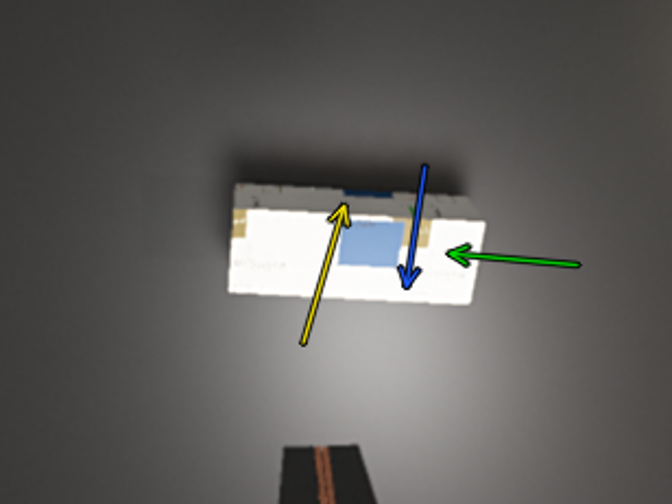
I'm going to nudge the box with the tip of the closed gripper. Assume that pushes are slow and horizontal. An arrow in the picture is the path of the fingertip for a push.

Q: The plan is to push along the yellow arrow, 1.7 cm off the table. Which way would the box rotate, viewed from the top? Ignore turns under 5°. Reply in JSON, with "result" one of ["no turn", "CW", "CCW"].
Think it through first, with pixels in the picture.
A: The push goes from [303, 343] to [344, 205].
In the picture, it goes mostly up.
The center of mass is at [351, 243]. Projected to the push's height, it's at [352, 248].
The push's line passes left of the center of mass.
Pushing up, left of the center of mass, turns it clockwise.
Answer: {"result": "CW"}
